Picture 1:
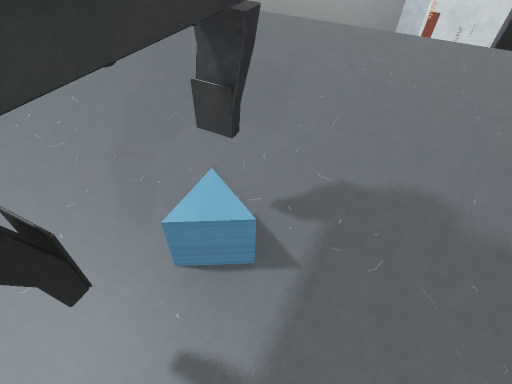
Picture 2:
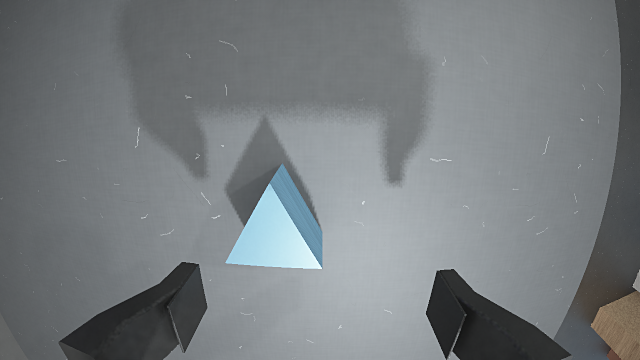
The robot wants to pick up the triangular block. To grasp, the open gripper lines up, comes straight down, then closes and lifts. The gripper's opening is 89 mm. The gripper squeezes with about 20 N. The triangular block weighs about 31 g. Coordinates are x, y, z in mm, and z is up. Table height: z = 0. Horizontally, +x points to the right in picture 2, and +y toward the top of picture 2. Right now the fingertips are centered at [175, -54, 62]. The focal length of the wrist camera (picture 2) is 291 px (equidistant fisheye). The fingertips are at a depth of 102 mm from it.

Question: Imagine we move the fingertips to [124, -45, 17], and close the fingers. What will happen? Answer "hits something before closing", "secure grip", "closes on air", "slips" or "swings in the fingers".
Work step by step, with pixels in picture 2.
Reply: Open fingertips: [149, 217] and [305, 226]
Their height above the table: 17 mm
Way in: a finger hits the triangular block at [303, 267].
Answer: hits something before closing
